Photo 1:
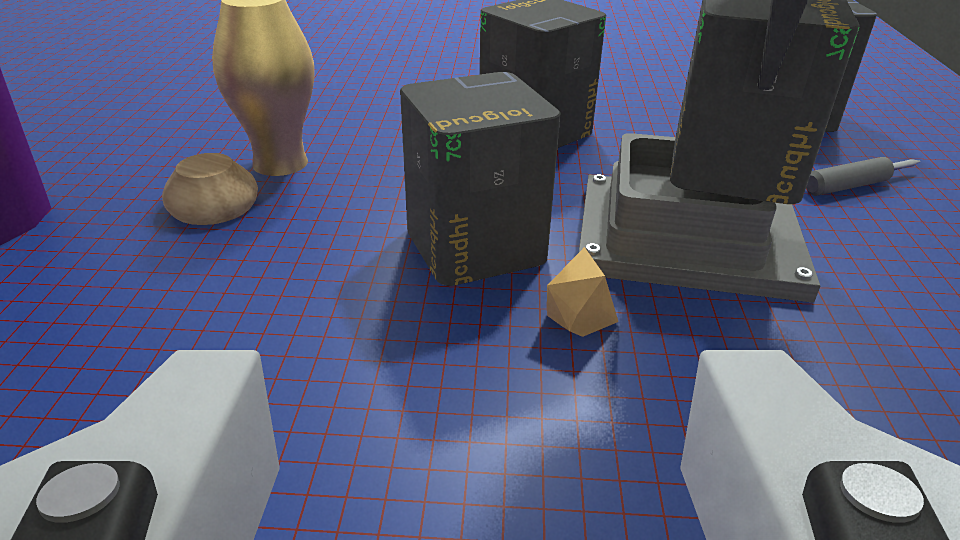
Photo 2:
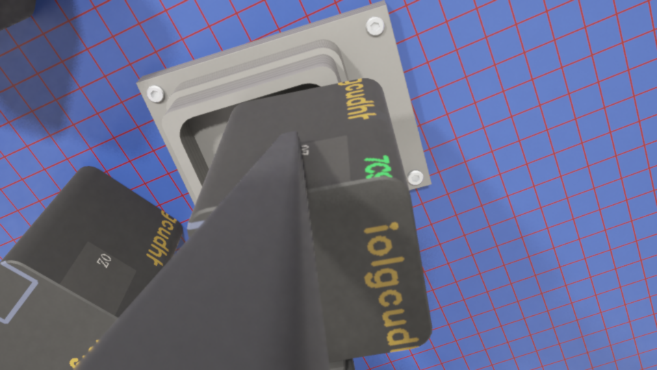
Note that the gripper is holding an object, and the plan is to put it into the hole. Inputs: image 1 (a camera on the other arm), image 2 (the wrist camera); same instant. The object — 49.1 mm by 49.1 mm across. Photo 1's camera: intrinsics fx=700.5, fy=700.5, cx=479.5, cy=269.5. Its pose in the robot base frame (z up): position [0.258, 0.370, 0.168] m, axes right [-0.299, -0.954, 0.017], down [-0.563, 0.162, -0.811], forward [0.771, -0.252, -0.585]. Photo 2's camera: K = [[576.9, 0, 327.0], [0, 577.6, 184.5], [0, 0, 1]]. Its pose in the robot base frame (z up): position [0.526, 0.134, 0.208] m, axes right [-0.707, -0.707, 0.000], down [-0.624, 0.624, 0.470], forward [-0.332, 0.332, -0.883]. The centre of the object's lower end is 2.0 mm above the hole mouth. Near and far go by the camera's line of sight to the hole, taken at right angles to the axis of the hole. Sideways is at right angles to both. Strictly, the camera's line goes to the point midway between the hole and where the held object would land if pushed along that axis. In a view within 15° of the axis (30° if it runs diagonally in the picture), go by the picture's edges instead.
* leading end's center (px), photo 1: x=733, y=168
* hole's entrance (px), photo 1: x=692, y=168
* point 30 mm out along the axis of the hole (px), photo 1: x=707, y=99
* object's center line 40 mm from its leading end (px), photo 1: x=758, y=72
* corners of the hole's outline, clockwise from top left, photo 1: x=630, y=136, x=749, y=147, x=766, y=206, x=628, y=192
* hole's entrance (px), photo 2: x=274, y=170
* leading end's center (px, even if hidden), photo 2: x=319, y=159
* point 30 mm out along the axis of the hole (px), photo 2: x=265, y=216
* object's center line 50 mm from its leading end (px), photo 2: x=317, y=246
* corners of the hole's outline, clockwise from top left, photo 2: x=172, y=123, x=324, y=77, x=367, y=213, x=231, y=249
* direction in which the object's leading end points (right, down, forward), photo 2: [0.00, -0.48, 0.88]
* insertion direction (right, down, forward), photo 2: [0.00, -0.47, 0.88]
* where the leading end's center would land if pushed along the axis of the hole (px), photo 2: x=319, y=157
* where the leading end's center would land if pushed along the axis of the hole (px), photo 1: x=732, y=172
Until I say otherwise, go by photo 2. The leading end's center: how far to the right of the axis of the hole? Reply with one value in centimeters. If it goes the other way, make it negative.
1.45
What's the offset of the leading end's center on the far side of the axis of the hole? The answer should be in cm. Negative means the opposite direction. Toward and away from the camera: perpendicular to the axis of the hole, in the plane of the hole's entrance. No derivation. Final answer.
-0.66
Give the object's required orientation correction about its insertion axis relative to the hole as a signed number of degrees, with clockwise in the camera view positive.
-5.2°
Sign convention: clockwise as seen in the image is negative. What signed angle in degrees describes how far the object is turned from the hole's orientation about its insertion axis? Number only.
-5.2
